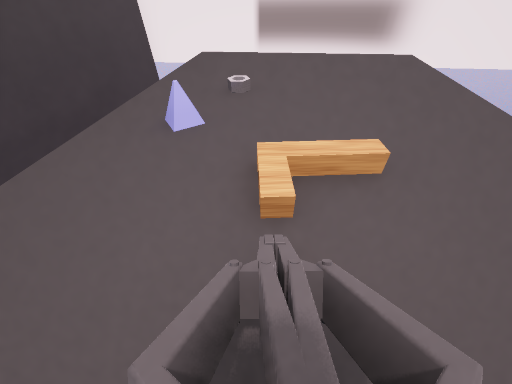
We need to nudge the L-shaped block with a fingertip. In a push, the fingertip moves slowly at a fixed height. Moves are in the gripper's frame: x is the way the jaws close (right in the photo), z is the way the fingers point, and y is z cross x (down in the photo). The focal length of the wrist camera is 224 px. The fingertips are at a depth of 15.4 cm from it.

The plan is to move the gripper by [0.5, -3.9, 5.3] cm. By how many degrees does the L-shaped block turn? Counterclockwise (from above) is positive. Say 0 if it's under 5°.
-10

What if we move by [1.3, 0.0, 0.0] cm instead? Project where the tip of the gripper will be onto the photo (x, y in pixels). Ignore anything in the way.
[292, 252]

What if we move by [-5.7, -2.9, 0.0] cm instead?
[188, 211]

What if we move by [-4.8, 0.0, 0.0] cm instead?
[203, 253]

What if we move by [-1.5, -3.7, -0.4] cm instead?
[251, 201]

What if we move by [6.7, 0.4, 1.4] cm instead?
[361, 249]
